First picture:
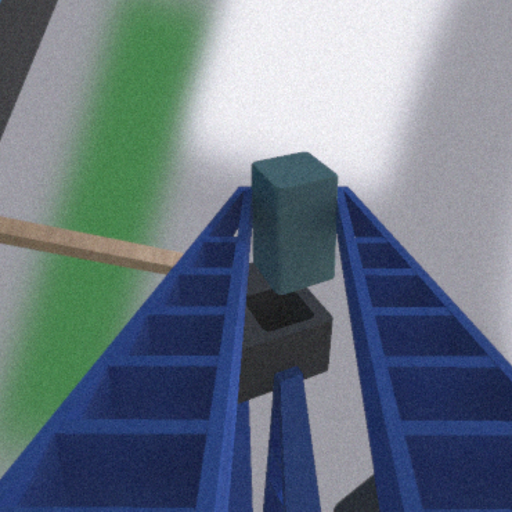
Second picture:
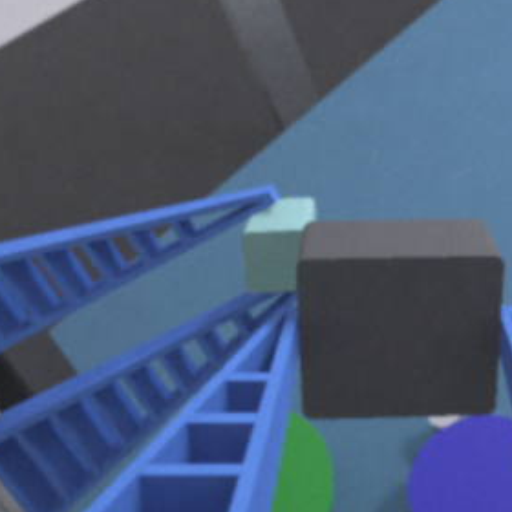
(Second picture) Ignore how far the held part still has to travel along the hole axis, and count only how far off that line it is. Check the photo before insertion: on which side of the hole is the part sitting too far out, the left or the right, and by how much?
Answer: The left, 21 mm

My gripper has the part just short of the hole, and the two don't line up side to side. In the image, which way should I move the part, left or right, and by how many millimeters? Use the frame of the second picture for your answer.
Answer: Right, 21 mm

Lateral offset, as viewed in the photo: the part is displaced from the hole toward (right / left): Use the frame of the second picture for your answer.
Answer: Left

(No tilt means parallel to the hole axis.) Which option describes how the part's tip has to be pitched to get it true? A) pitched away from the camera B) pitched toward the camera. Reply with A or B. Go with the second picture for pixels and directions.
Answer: A

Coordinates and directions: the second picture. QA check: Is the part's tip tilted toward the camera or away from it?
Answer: The tip is tilted 3.4° toward the camera.

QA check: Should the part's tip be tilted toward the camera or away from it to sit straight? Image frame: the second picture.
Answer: The tip should be tilted 3.4° away from the camera.

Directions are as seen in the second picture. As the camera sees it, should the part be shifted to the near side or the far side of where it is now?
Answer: the near side

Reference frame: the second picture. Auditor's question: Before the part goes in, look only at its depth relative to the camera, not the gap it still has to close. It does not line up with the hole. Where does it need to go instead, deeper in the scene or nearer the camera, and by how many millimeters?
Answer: Nearer the camera, 11 mm

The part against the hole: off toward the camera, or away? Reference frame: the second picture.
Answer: away
